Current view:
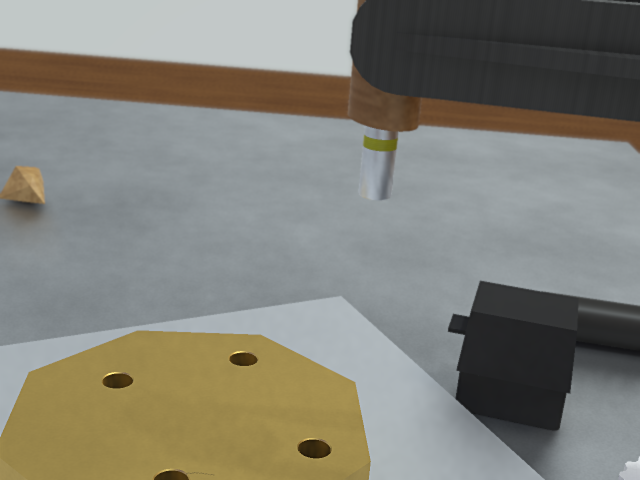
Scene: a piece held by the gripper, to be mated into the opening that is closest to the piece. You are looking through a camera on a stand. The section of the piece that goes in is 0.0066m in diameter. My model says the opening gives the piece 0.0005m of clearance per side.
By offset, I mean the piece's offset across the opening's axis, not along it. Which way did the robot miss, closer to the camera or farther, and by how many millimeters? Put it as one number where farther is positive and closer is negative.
-5.3 mm
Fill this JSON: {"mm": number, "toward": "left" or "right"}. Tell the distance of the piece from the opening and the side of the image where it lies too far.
{"mm": 7.8, "toward": "right"}
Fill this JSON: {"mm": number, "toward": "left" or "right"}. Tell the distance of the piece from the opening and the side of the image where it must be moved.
{"mm": 7.8, "toward": "left"}
